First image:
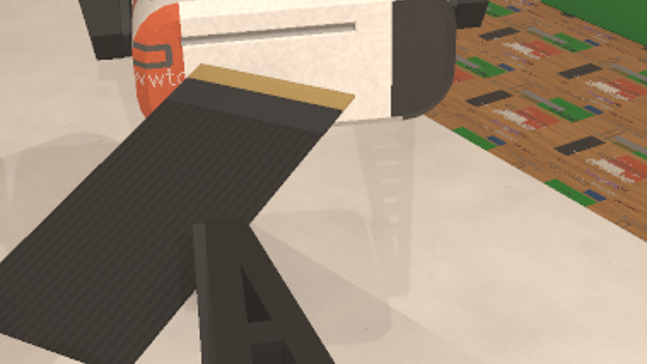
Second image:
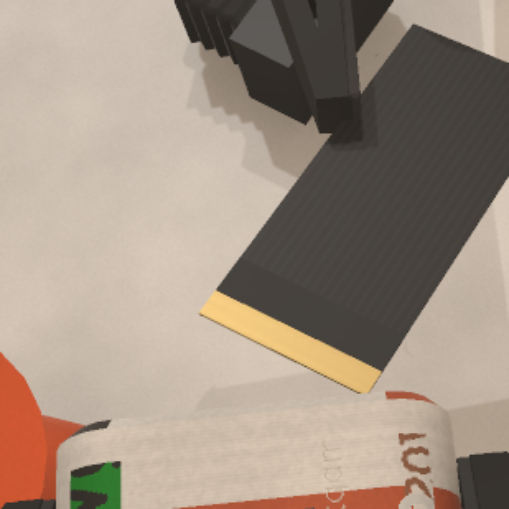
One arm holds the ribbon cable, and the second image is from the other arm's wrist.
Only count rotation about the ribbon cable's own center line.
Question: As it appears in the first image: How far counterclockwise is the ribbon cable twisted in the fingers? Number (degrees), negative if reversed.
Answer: +2
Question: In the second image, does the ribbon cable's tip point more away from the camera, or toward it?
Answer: Toward
